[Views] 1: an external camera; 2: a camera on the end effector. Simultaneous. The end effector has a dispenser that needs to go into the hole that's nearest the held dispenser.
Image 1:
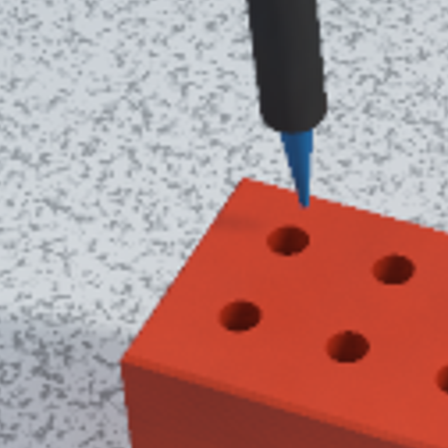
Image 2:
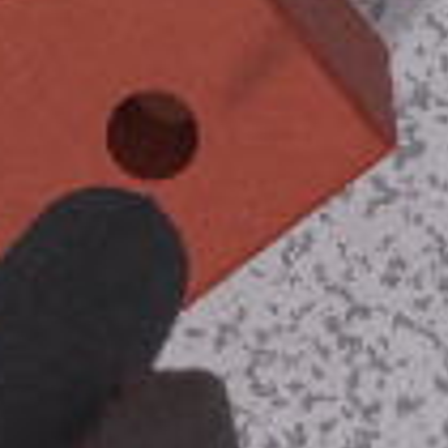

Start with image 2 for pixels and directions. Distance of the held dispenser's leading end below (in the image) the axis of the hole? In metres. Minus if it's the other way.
0.0041
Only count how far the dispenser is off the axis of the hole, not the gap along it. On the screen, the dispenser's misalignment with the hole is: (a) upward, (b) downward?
(b) downward
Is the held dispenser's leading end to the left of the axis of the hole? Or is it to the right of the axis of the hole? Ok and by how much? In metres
Right, 0.0003 m
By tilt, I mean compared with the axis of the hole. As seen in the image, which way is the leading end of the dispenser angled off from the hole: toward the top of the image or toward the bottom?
bottom
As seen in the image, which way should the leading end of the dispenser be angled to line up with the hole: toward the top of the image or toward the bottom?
top
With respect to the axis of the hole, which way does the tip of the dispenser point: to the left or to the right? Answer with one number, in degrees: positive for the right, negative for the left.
2.0
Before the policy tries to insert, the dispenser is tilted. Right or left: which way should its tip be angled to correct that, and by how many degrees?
Left, 2.0 degrees
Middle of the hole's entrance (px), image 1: (288, 240)
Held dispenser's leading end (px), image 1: (304, 205)
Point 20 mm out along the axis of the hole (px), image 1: (282, 163)
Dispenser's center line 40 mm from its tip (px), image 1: (287, 52)
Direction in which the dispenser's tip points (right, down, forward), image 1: [0.06, 0.65, 0.76]
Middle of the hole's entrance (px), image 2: (152, 136)
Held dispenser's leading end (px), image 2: (149, 201)
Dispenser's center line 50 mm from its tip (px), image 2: (42, 364)
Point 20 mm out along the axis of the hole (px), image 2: (129, 192)
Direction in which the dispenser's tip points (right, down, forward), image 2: [0.00, -0.12, 0.99]
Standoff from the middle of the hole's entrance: 0.0071 m
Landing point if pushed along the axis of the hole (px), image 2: (156, 181)
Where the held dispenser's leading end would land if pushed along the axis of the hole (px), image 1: (306, 232)
